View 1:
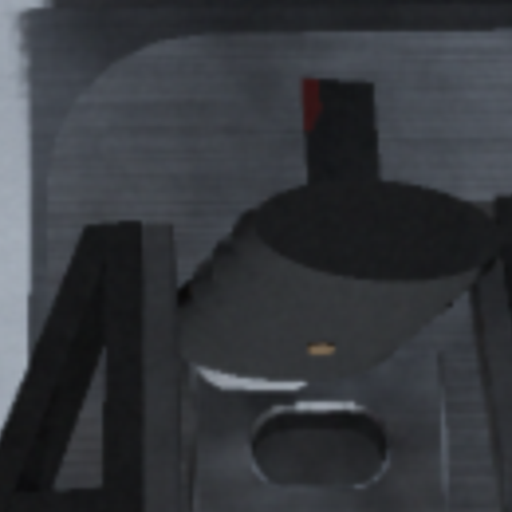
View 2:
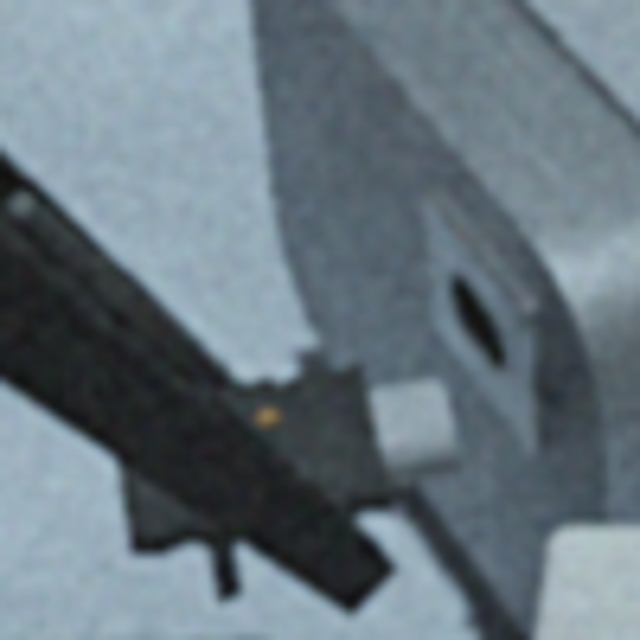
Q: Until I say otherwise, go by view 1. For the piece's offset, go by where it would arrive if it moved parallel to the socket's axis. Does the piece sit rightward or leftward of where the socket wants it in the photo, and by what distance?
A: Leftward, 5 mm

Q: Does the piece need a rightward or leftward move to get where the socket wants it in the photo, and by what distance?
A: Rightward, 5 mm

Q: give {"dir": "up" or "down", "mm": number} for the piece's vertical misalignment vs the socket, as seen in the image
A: {"dir": "up", "mm": 5}

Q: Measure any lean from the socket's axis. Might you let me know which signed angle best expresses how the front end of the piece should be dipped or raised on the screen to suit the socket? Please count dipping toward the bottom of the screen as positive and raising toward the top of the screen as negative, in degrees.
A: -2°

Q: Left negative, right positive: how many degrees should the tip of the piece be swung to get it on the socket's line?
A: 16°

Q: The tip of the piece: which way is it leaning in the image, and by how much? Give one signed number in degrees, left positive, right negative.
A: 16°

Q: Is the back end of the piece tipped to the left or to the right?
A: right
